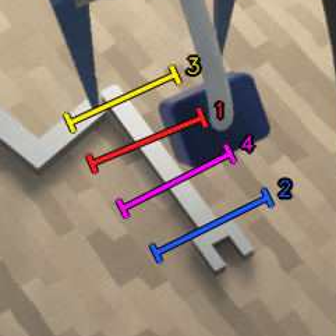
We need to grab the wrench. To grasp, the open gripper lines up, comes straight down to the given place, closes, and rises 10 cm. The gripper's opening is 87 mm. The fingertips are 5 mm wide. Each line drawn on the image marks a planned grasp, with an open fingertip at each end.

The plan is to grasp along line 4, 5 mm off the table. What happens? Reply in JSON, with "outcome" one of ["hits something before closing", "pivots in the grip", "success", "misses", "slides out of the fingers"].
{"outcome": "success"}
